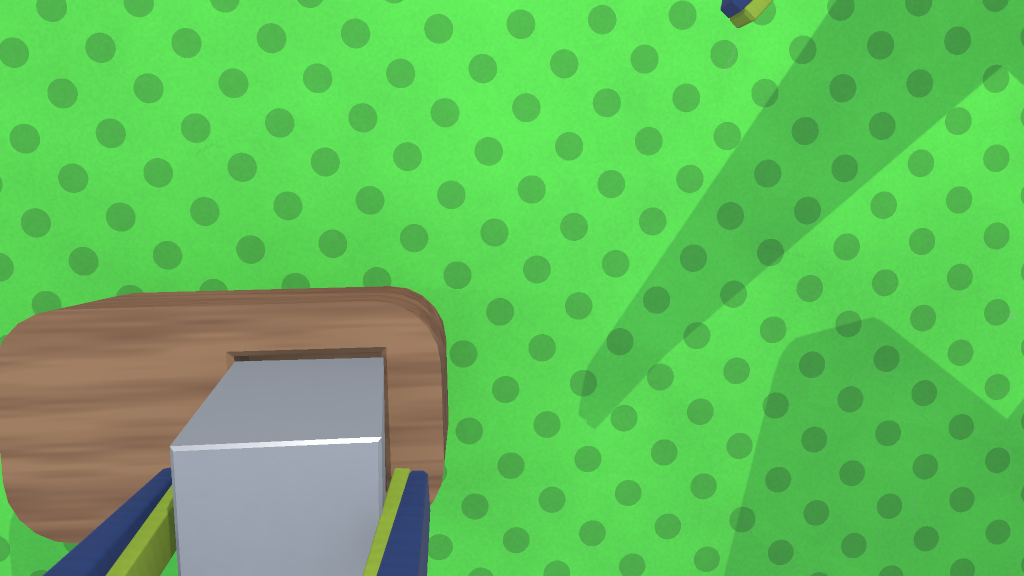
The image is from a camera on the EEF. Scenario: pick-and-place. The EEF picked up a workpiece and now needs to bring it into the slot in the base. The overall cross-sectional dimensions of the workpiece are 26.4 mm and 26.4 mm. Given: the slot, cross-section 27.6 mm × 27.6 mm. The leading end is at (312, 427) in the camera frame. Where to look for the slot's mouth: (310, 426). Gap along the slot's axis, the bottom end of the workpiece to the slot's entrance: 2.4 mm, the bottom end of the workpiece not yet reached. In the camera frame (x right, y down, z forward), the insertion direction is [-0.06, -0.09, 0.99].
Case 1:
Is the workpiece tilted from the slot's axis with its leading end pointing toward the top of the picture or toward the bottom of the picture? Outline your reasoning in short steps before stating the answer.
Leading end at (312, 427)
30 mm back along its center line: (292, 498)
If it were straight, that would be at (269, 484)
The difference has a component of 14.5 px toward the bottom of the picture
At about 6.6 px/mm, that's 14.5 / 6.6 = 2.2 mm
Its rear end leans asin(2.2 / 30) = 4° that way, so its leading end points toward the top of the picture
Answer: Up
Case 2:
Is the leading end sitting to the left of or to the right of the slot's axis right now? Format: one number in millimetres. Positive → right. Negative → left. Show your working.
Leading end at (312, 427), slot at (310, 426)
Gap along the axis ≈ 2.4 mm
Pushed straight in, it lands at (315, 423)
Its miss has a component of 5.3 px right
Scale that way ≈ 5.33 px/mm
Offset = 5.3 / 5.33 = 1.0 mm
Answer: 1.0
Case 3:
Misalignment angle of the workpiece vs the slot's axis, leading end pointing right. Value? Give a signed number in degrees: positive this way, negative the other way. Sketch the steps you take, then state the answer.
Leading end at (312, 427)
30 mm back along its center line: (292, 498)
If it were straight, that would be at (269, 484)
The difference has a component of 22.0 px right
At about 6.91 px/mm, that's 22.0 / 6.91 = 3.2 mm
Its rear end leans asin(3.2 / 30) = 6° that way, so its leading end points left
Answer: -6
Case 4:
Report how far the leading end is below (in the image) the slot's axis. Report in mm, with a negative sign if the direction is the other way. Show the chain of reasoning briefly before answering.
Leading end at (312, 427), slot at (310, 426)
Gap along the axis ≈ 2.4 mm
Pushed straight in, it lands at (315, 423)
Its miss has a component of 2.8 px toward the top of the picture
Scale that way ≈ 5.15 px/mm
Offset = 2.8 / 5.15 = 0.5 mm
Answer: -0.5
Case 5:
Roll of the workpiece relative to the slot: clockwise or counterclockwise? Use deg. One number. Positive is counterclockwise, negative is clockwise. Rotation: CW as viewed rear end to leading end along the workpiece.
-2
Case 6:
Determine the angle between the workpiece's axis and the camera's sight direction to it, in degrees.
21
